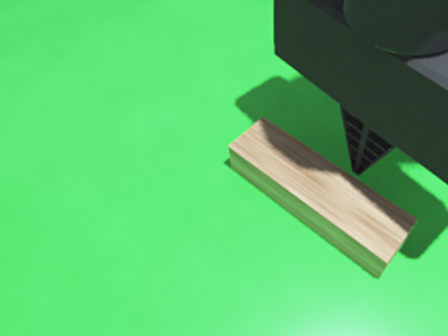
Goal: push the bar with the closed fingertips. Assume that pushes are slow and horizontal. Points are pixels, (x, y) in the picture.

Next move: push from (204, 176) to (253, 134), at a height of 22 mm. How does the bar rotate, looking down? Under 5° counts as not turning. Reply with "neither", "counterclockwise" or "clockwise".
clockwise
